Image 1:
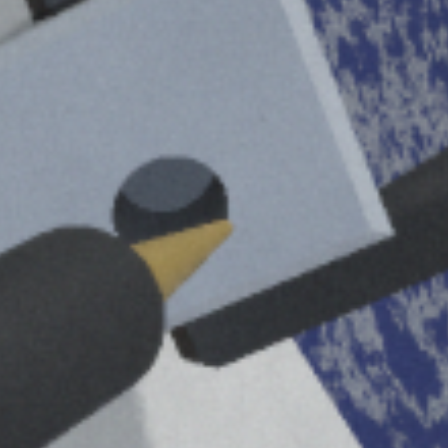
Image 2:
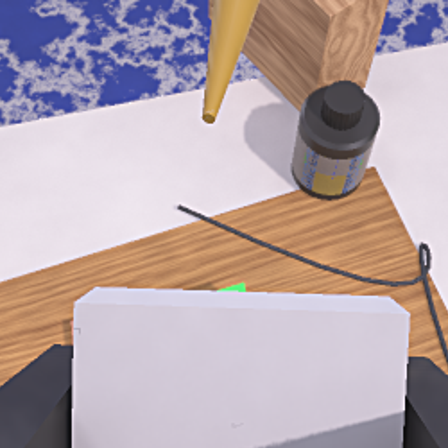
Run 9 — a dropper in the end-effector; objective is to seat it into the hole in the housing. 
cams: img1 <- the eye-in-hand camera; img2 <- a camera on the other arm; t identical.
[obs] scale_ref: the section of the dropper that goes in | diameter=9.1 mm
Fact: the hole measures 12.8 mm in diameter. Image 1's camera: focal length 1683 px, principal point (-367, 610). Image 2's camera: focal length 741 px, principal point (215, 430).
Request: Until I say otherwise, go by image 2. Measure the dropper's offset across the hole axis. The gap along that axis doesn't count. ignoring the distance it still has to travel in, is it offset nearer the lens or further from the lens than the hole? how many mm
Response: nearer the lens, 5.5 mm

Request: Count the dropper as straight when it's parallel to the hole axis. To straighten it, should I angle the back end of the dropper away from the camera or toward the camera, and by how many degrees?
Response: Toward the camera, 21.7 degrees

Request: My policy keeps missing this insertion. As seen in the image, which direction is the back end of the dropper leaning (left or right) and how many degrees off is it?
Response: Right, 9.4 degrees
